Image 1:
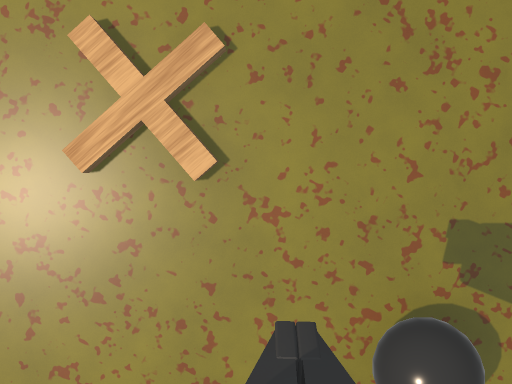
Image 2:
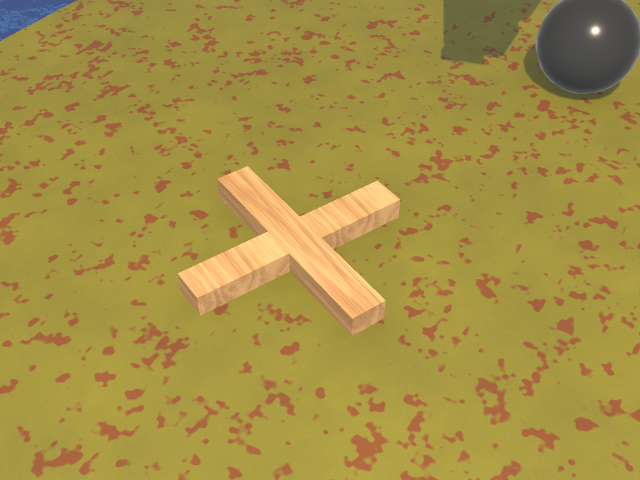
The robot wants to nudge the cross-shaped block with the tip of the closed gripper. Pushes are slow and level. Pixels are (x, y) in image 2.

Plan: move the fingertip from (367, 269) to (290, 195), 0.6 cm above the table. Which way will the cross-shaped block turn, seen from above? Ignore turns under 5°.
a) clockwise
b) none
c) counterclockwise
c
